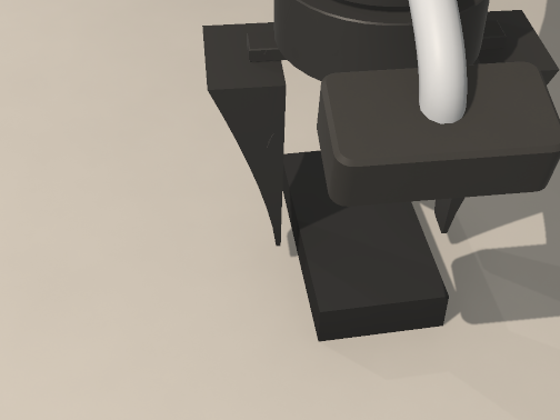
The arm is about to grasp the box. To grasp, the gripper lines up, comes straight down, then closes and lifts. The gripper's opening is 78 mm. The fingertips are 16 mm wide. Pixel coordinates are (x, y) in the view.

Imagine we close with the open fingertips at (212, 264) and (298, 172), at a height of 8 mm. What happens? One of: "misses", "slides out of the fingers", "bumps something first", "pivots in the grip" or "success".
bumps something first
